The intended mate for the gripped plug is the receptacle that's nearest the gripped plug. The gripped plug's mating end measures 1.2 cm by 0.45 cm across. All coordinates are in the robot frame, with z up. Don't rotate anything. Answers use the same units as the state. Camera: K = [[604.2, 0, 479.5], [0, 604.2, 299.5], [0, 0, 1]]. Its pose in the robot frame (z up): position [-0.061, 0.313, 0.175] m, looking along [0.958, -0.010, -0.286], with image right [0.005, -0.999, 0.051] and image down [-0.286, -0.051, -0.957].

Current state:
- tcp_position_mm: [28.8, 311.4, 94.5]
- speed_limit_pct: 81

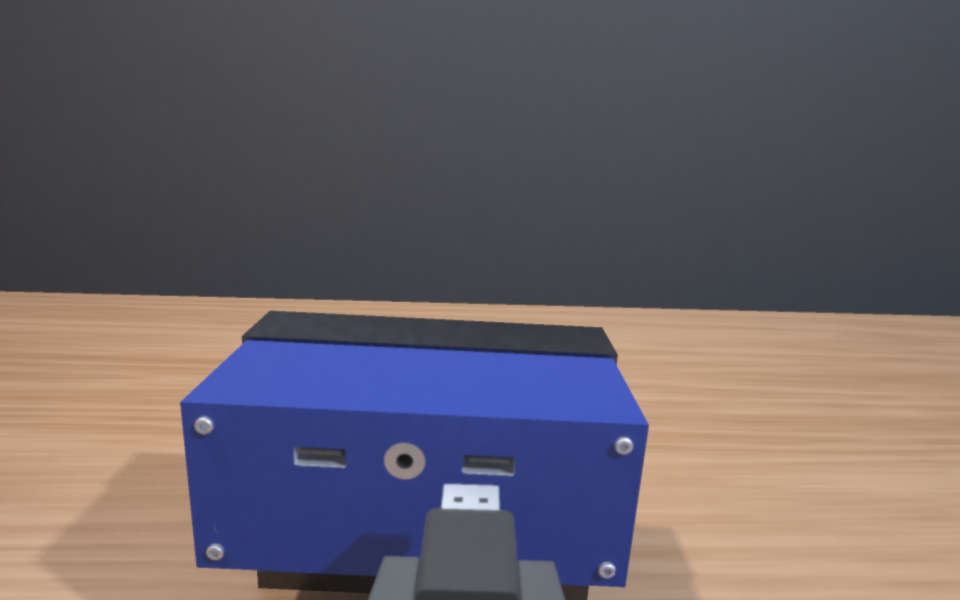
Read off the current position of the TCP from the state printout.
[28.8, 311.4, 94.5]
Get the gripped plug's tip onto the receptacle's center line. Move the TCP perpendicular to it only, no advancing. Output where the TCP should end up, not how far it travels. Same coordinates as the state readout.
[28.8, 307.3, 93.9]
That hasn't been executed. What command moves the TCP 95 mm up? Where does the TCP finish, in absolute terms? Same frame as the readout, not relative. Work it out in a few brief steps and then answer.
Now at [28.8, 311.4, 94.5]
Move by [0.0, 0.0, 95.0]
x: 28.8 + 0.0 = 28.8
y: 311.4 + 0.0 = 311.4
z: 94.5 + 95.0 = 189.5
Answer: [28.8, 311.4, 189.5]
